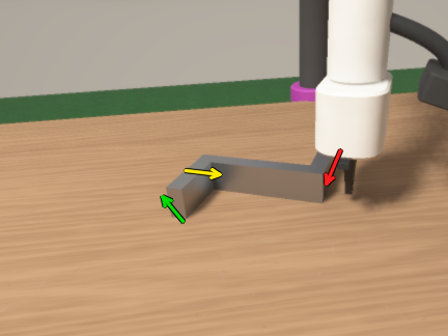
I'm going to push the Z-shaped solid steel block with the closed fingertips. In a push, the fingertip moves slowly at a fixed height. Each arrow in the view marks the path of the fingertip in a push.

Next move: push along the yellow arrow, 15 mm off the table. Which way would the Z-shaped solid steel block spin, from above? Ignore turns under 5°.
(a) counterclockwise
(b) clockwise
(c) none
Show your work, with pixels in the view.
The push goes from (185, 170) to (219, 174).
In the view, it goes mostly right.
The center of mass is at (260, 177).
The push's line passes through the center of mass.
Pushing right, through the center of mass, slides it with almost no turn.
Answer: c
